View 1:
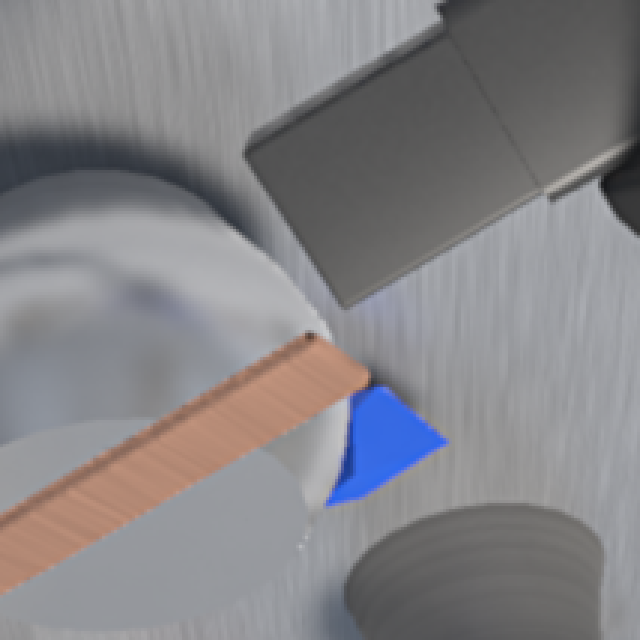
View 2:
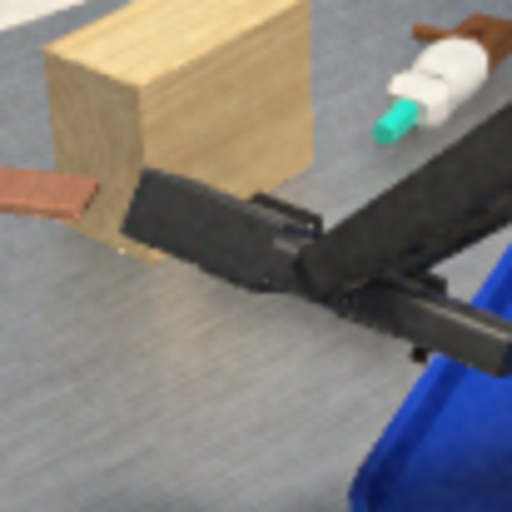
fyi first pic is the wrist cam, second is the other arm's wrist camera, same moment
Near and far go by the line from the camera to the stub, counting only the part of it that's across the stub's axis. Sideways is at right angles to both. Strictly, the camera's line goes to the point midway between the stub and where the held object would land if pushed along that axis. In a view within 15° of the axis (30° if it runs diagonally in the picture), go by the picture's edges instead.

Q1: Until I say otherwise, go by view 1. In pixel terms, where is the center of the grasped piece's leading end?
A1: (295, 222)

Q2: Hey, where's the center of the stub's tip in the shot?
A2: (342, 355)

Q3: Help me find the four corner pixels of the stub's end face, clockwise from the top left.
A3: (314, 331), (367, 369), (369, 379), (316, 341)

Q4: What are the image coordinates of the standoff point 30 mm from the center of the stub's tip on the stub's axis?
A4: (622, 192)

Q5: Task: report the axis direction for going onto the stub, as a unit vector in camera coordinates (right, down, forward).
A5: [-0.83, 0.43, 0.35]

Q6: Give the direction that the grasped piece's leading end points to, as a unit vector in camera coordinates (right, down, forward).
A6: [-0.87, 0.49, 0.09]

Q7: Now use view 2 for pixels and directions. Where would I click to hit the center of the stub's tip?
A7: (90, 200)

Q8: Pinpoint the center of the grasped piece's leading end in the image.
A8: (151, 203)

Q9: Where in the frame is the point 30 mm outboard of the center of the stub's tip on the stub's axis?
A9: (325, 228)

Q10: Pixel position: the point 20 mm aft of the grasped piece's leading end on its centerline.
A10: (289, 260)

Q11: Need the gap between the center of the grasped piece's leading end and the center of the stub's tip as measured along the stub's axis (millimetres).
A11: 4.3

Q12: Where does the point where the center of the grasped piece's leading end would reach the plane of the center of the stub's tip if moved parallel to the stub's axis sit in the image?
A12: (119, 199)

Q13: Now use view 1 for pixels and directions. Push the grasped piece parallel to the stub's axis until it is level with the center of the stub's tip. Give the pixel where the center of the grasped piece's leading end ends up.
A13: (257, 246)

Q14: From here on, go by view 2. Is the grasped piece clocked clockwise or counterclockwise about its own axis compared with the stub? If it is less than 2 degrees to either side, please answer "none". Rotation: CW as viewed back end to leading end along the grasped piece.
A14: Clockwise

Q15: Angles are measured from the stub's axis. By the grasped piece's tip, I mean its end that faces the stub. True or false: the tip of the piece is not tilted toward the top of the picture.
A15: False

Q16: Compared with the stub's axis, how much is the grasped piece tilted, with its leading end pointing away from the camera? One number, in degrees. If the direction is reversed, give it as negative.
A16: +4

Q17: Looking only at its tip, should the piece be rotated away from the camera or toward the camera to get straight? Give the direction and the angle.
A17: Toward the camera, 4°

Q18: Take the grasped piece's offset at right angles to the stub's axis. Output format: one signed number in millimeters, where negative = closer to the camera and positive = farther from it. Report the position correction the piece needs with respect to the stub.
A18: -12.2

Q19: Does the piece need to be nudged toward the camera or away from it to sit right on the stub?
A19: Toward it
